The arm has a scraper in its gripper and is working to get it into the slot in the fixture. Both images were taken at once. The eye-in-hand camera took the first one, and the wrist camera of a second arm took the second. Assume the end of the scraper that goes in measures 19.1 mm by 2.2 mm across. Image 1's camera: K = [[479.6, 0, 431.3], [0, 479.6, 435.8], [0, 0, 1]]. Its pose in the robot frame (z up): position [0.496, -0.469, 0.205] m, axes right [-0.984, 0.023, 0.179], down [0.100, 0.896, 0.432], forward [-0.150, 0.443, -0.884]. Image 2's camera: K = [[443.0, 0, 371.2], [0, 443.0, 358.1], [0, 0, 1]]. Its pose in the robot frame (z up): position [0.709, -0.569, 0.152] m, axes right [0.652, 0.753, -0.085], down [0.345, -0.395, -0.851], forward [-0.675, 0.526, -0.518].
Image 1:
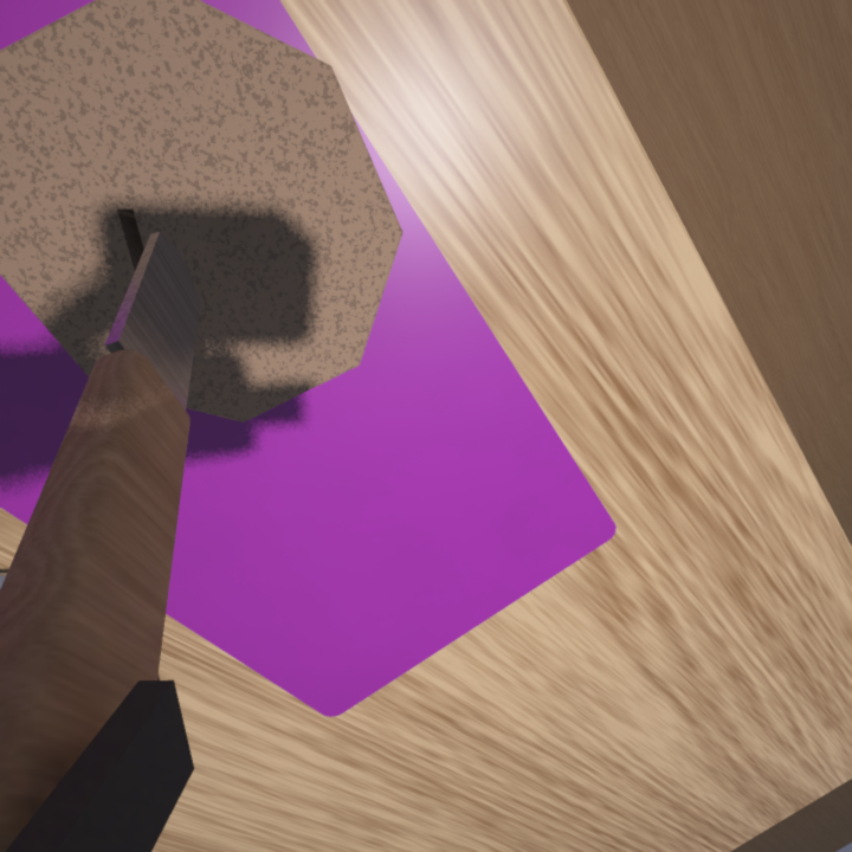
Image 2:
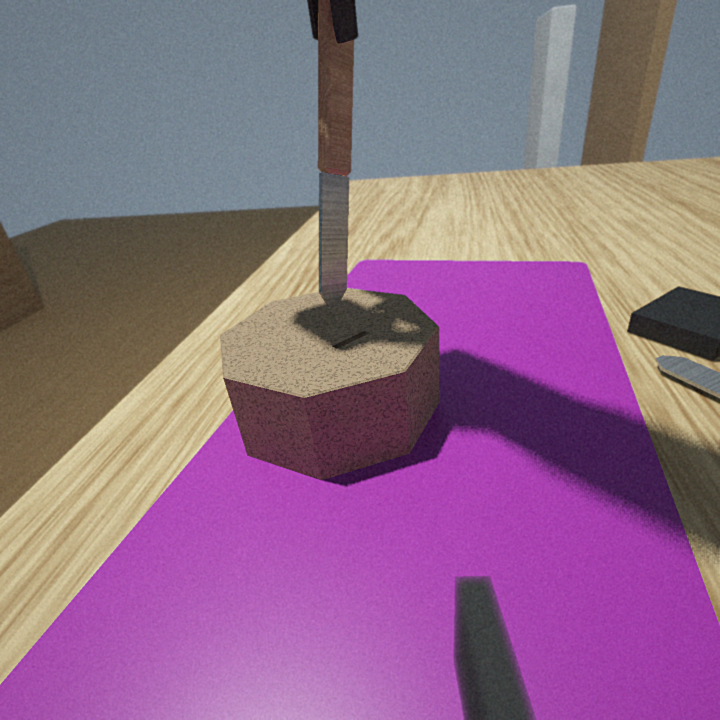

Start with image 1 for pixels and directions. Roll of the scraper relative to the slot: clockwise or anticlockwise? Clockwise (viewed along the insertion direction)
Anticlockwise

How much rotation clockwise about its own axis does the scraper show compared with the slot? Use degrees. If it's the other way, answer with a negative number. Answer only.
-13.3

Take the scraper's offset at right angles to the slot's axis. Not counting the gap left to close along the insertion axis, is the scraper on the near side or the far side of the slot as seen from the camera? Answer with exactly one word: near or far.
near

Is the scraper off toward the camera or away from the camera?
toward the camera

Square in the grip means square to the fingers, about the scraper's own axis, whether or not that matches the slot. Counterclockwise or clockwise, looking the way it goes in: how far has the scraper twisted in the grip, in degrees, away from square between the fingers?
counterclockwise, 8.7 degrees

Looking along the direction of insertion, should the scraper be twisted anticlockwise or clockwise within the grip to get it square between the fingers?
clockwise

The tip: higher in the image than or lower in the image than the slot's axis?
Lower

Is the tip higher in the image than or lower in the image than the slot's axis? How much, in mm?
Lower, 5 mm

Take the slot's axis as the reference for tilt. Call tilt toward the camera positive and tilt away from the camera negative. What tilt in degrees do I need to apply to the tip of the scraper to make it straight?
+2.8°

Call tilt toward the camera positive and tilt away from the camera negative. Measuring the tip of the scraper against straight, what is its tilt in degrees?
-2.8°

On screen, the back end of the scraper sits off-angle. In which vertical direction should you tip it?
Up

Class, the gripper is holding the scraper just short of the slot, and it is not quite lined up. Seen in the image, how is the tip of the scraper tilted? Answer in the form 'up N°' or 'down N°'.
up 15.9°
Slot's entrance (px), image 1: (136, 249)
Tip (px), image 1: (180, 258)
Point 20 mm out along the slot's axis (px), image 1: (106, 257)
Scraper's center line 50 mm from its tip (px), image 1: (155, 355)
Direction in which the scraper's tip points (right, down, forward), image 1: [-0.29, -0.63, 0.72]
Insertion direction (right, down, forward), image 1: [-0.18, -0.43, 0.88]
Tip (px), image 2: (332, 306)
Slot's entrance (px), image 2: (351, 339)
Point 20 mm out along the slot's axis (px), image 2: (346, 302)
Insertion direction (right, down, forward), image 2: [0.09, 0.85, 0.52]
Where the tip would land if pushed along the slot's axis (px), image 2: (336, 329)
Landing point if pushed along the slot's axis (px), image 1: (192, 254)

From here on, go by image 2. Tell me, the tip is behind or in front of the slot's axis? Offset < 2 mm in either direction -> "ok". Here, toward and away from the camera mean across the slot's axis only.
Behind

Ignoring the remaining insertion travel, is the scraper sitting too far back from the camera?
Yes.

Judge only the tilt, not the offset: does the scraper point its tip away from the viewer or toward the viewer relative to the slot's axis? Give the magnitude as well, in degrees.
Toward, 13.7 degrees
